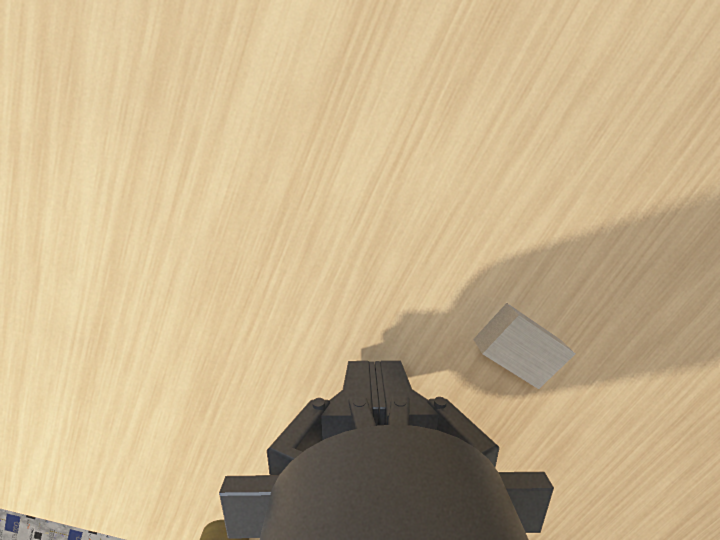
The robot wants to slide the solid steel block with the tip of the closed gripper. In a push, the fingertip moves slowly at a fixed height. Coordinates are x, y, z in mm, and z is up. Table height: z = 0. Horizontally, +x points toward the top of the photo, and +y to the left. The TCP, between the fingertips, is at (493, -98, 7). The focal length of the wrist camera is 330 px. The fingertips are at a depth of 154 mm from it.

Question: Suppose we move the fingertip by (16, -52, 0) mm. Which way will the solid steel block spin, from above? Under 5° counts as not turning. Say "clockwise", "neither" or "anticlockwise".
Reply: clockwise

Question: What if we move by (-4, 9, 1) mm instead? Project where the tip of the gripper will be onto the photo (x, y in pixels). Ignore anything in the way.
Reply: (355, 384)
